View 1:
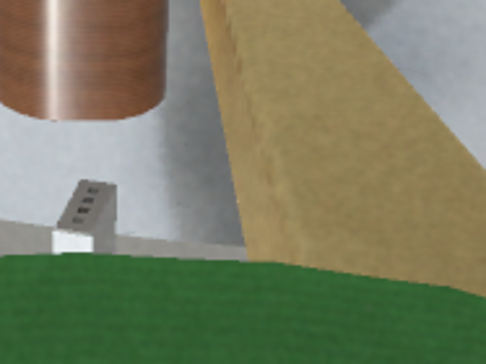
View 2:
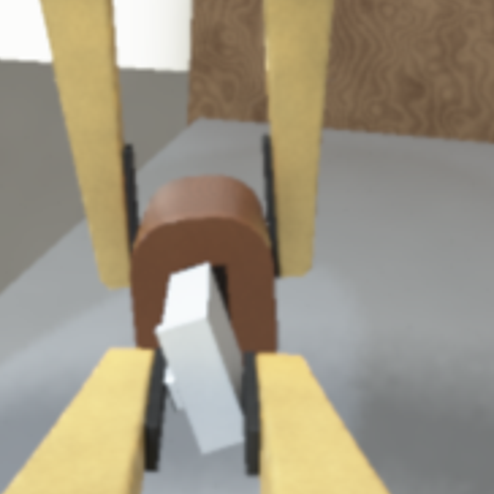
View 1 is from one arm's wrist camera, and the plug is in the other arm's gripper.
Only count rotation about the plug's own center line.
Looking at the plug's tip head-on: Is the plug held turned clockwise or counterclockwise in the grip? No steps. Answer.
Clockwise
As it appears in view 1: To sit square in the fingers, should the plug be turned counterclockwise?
Yes
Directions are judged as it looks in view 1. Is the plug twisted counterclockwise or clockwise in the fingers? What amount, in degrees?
21° clockwise
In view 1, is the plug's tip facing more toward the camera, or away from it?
Toward
